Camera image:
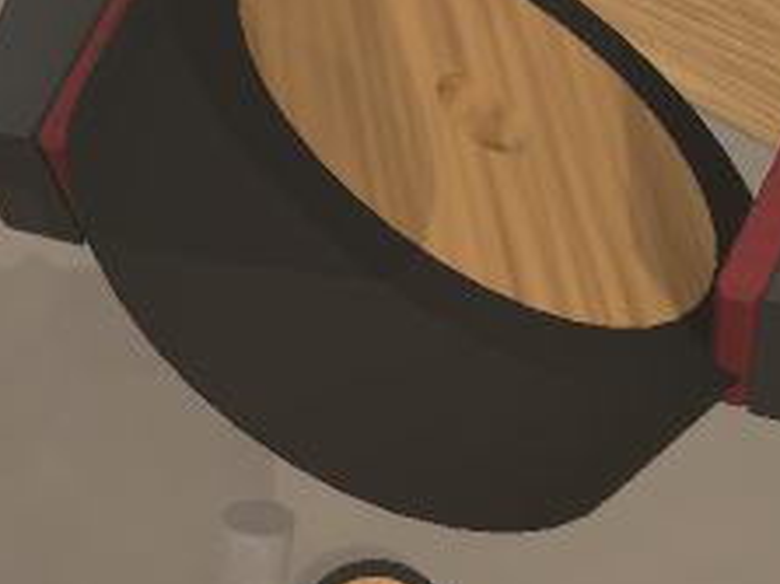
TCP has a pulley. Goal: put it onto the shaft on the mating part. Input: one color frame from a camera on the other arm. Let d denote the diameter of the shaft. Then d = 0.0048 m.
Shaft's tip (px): [259, 517]
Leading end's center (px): [357, 274]
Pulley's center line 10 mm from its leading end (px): [461, 143]
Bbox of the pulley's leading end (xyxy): [61, 45, 629, 541]
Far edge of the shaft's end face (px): [262, 499]
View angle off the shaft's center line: 60°
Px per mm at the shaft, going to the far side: 7.7
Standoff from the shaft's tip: 17 mm
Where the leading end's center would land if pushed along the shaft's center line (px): [321, 518]
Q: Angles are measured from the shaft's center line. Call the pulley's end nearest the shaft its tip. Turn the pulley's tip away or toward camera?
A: toward
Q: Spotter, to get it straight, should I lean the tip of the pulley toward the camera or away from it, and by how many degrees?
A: Toward the camera, 13°
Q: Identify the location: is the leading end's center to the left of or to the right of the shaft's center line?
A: Right
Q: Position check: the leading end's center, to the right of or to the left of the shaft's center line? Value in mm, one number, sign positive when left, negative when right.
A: -4
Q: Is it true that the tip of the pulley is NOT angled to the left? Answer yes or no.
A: no
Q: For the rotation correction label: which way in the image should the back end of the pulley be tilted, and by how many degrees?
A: Left, 27°
